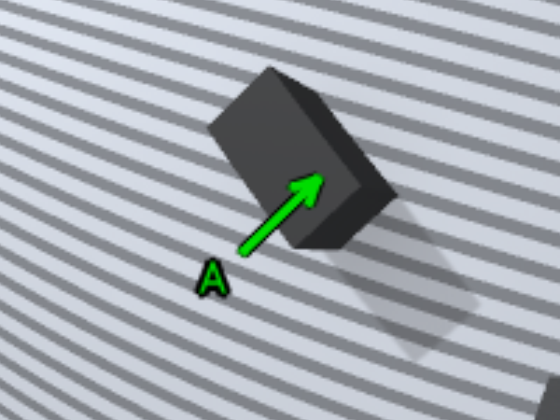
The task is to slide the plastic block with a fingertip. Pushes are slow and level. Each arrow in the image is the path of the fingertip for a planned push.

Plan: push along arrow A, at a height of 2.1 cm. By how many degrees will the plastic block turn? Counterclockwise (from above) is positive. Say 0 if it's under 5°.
43
